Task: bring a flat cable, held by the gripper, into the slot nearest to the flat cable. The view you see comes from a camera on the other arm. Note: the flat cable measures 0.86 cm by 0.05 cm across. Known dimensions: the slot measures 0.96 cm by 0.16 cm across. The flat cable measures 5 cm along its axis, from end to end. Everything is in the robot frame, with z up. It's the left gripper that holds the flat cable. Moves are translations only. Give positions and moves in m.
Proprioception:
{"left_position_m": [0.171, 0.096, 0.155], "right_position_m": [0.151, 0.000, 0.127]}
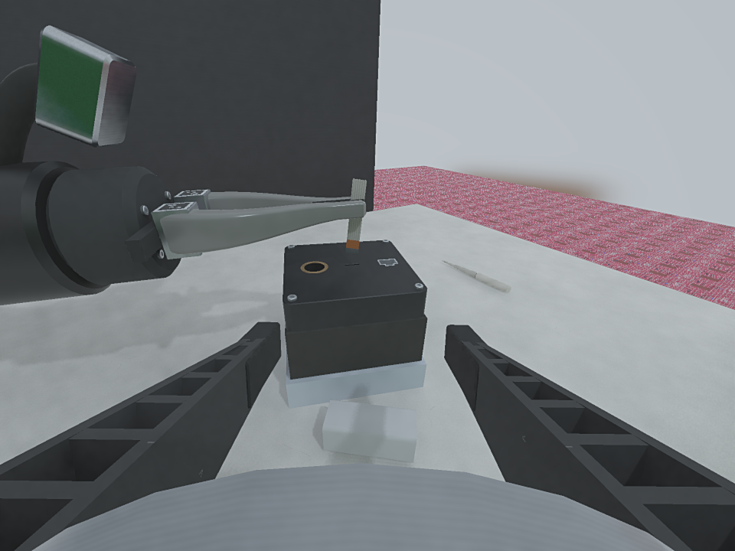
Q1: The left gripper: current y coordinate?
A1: 0.096
